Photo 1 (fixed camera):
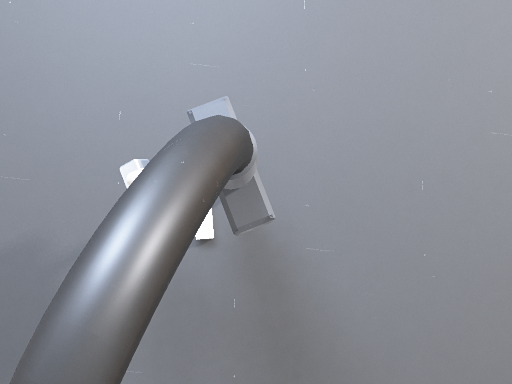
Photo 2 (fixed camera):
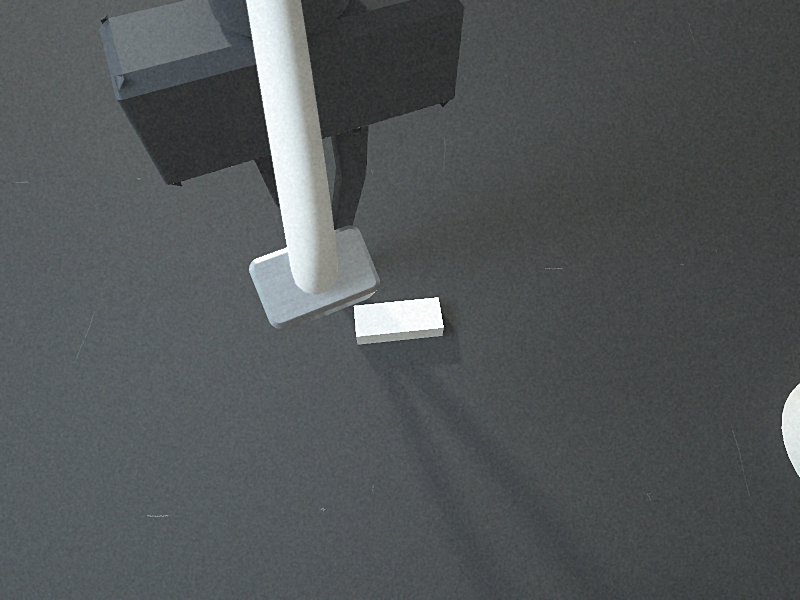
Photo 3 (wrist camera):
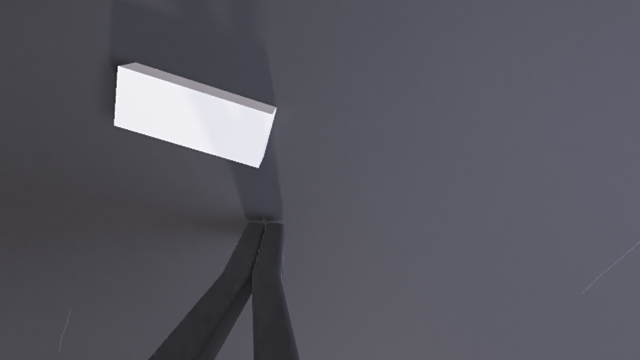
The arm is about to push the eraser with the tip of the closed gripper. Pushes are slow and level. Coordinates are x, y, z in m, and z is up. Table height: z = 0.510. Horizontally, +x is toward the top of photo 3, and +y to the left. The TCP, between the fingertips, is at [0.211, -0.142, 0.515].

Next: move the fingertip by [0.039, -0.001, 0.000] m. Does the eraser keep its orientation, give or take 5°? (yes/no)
no

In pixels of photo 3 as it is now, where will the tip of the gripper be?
[261, 144]

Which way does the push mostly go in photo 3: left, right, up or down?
up
